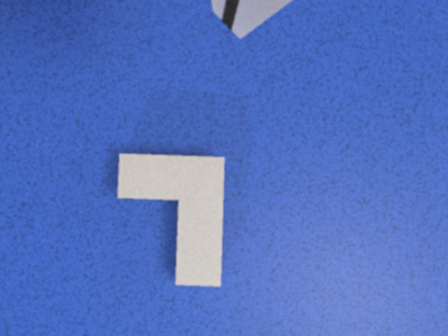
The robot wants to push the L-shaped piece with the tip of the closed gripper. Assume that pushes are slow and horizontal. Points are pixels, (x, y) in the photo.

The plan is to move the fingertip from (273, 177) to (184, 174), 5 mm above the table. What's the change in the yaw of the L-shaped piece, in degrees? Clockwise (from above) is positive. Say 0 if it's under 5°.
-33
